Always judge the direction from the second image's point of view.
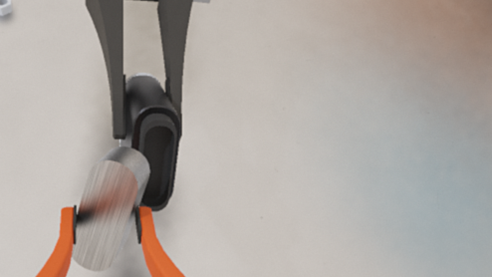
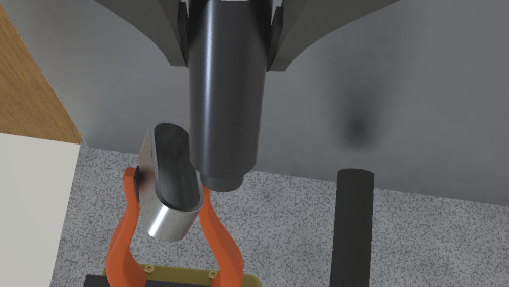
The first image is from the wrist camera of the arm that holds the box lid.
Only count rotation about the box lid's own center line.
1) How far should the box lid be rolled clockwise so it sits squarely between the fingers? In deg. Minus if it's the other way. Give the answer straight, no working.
+15
